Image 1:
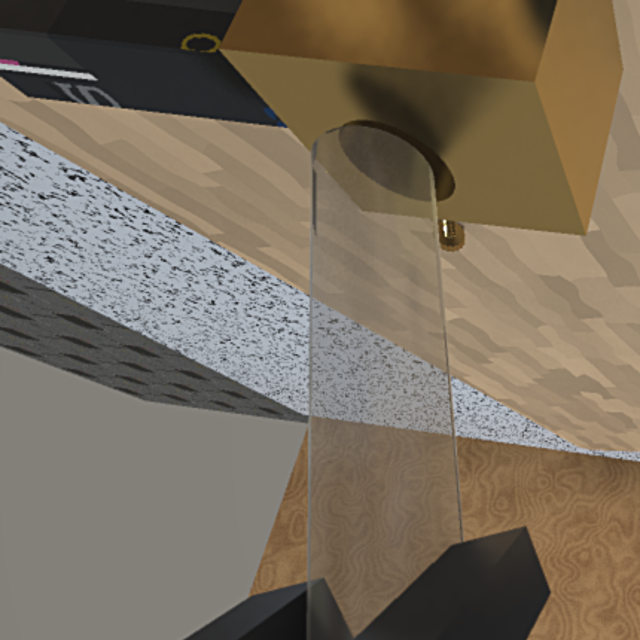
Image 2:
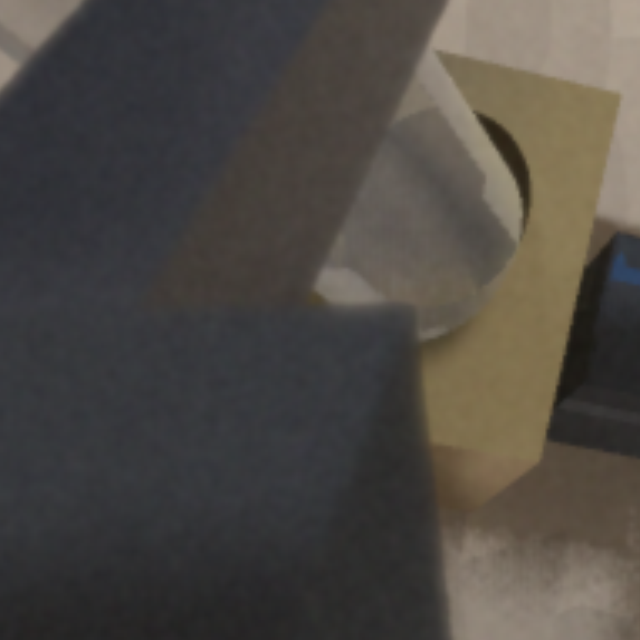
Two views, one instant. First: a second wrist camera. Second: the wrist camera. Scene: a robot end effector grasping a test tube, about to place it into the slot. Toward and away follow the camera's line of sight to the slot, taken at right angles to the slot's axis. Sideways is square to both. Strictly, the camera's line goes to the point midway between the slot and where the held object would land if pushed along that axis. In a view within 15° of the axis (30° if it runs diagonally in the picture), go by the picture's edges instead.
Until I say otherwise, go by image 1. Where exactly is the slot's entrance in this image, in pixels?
(399, 164)

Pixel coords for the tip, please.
(375, 168)

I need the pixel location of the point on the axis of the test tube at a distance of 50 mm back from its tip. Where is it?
(384, 385)

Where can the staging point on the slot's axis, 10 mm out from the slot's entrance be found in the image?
(386, 202)

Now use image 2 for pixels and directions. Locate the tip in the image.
(431, 237)

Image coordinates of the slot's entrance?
(439, 202)

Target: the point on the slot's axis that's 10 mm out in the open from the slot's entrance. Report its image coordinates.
(449, 178)

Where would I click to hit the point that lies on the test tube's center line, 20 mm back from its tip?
(386, 187)

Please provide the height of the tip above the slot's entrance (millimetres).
6.3 mm

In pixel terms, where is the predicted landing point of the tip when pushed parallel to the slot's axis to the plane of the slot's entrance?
(425, 250)

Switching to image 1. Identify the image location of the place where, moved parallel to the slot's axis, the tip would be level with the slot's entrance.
(384, 144)

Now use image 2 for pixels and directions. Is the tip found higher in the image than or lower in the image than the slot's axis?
lower

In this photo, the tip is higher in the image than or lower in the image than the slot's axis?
lower

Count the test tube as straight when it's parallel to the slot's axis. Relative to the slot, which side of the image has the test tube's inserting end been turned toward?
Right
